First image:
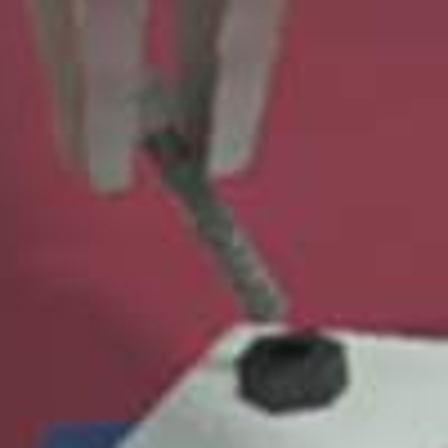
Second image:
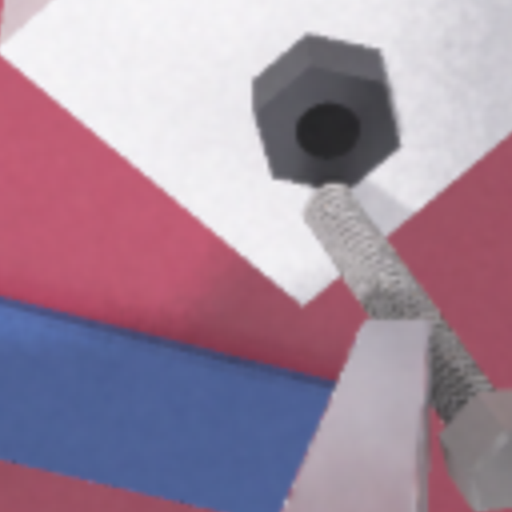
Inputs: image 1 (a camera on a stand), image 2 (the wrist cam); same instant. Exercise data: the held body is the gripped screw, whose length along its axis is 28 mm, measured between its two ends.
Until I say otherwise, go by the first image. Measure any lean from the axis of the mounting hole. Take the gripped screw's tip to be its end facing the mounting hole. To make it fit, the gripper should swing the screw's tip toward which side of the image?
Left

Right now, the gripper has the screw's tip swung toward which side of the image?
Right

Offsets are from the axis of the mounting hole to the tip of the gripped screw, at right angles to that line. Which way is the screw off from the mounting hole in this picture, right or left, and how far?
Left, 2 mm

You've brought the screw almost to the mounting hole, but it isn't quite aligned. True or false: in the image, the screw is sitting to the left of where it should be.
True

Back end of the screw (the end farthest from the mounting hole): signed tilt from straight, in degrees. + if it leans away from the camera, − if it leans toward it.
-3°

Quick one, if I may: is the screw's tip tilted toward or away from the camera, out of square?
Away

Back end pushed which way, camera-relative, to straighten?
Away from the camera.

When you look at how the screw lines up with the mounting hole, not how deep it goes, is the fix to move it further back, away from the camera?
No

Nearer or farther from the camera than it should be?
farther

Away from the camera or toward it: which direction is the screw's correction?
Toward the camera.
